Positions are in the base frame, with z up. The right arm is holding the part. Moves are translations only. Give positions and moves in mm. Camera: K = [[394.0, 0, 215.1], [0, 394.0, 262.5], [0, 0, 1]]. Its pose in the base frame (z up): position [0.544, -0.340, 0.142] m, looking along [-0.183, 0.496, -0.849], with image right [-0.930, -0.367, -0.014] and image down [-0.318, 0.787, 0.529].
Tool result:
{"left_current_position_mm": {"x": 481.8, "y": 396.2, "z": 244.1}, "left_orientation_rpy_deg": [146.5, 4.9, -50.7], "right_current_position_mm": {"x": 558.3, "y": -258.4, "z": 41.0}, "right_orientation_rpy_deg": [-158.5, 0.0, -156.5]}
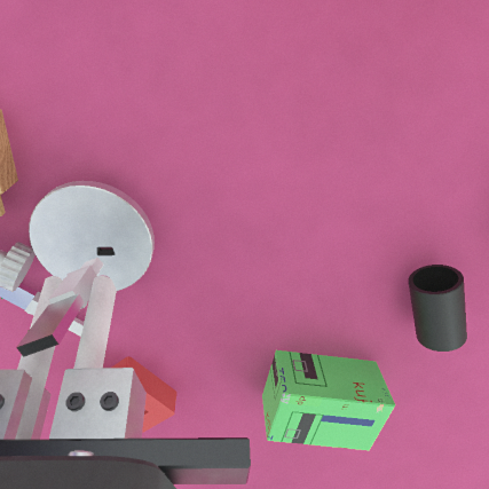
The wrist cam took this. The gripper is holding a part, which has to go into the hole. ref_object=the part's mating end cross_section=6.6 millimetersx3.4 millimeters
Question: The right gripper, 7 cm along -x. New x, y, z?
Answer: {"x": 488.3, "y": -258.4, "z": 41.0}
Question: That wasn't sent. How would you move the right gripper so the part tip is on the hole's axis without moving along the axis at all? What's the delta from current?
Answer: {"x": -1.0, "y": 4.7, "z": 0.0}
